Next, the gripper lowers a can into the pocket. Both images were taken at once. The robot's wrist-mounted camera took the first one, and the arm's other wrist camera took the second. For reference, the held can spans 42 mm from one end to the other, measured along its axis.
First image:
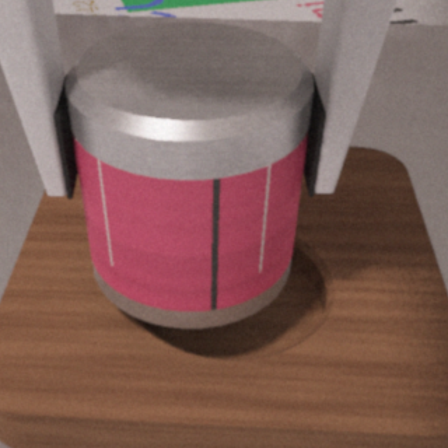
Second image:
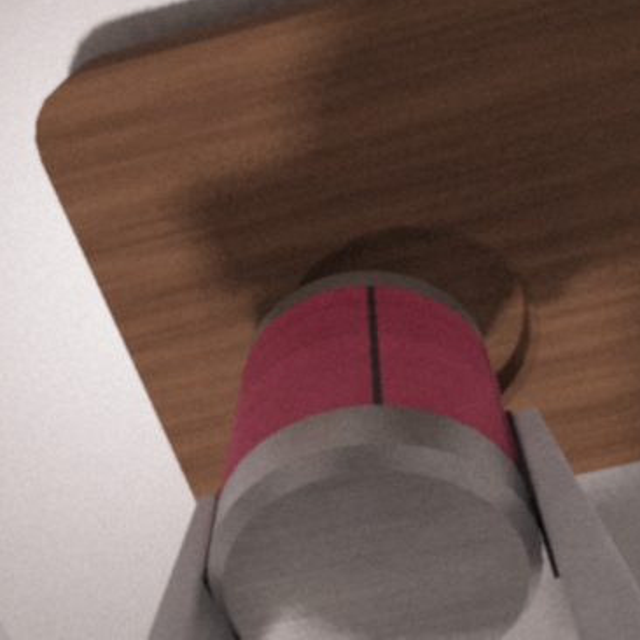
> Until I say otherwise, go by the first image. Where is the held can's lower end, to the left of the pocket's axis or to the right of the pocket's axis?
Left
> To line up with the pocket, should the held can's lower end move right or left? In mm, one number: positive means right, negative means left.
+8
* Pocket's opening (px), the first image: (229, 280)
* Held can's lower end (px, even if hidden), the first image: (191, 264)
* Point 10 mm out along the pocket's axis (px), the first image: (231, 244)
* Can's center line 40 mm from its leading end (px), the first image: (189, 79)
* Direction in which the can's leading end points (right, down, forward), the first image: [0.00, 0.71, 0.70]
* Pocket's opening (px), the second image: (410, 343)
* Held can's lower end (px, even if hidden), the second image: (366, 371)
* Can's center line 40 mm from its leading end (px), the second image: (376, 570)
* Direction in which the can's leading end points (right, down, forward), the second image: [-0.02, -0.43, 0.90]
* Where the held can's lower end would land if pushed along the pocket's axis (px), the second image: (365, 355)
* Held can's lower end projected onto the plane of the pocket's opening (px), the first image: (191, 280)
